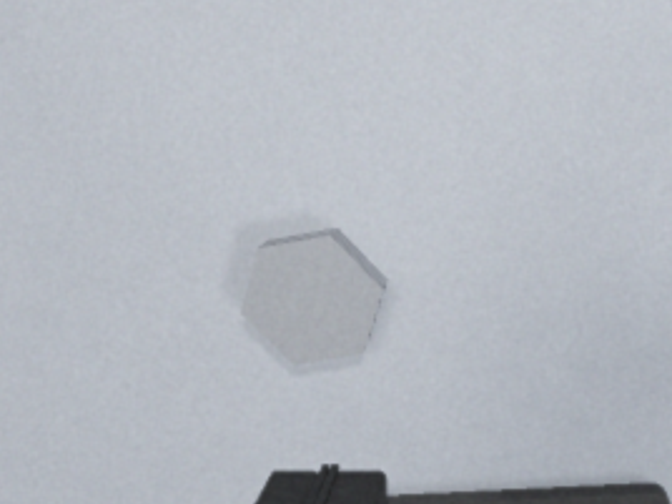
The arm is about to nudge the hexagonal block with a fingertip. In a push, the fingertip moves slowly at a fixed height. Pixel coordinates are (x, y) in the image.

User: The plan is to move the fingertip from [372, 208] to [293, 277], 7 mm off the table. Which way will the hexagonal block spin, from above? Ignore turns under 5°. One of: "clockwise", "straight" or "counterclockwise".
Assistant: counterclockwise
